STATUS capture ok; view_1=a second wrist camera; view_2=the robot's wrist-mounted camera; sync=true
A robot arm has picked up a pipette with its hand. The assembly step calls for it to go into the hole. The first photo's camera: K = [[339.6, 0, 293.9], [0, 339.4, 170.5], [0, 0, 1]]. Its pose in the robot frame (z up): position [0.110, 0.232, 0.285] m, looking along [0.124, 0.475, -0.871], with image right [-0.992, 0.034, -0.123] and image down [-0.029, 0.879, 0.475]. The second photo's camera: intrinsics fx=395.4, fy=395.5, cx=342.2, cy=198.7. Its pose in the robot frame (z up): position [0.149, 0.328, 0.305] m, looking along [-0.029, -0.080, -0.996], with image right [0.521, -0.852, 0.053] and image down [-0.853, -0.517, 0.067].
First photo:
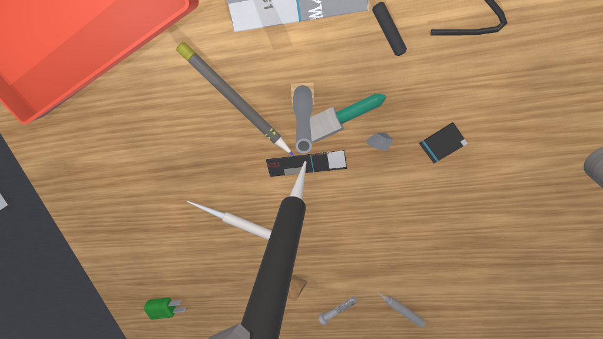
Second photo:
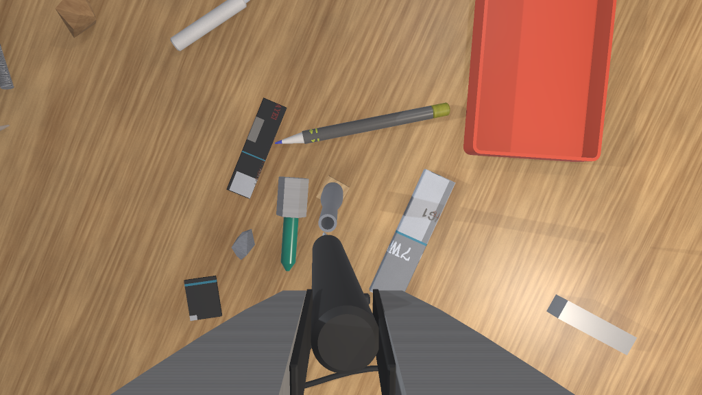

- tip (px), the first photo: (305,162)
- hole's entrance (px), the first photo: (303,146)
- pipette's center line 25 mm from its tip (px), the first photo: (298,186)
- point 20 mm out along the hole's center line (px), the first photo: (304,161)
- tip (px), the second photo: (324,233)
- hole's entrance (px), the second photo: (327,223)
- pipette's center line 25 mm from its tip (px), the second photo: (326,242)
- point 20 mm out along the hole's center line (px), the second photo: (325,233)
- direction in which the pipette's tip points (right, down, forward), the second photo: [-0.07, -0.05, 1.00]
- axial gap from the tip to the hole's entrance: 19.9 mm
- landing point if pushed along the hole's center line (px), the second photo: (326,223)
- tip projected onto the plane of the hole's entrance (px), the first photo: (304,146)

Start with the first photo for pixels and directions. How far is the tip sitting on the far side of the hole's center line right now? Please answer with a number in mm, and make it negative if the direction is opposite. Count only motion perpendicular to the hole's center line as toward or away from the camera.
0.5

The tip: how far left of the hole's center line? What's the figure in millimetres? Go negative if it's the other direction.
-0.6

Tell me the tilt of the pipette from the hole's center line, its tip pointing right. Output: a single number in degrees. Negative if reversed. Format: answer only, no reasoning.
8

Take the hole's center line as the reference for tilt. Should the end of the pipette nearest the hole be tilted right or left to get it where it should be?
left
